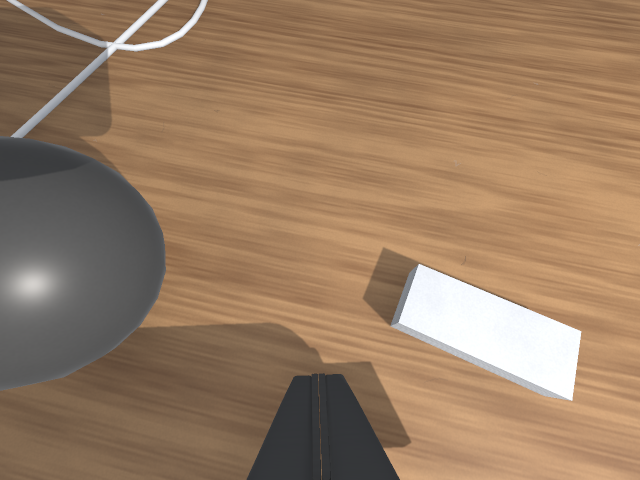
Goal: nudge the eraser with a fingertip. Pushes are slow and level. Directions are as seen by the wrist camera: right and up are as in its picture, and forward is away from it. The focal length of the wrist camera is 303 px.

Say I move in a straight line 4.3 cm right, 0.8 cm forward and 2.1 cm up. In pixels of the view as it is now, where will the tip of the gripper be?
(431, 318)

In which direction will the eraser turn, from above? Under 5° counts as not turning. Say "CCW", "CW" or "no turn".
CW
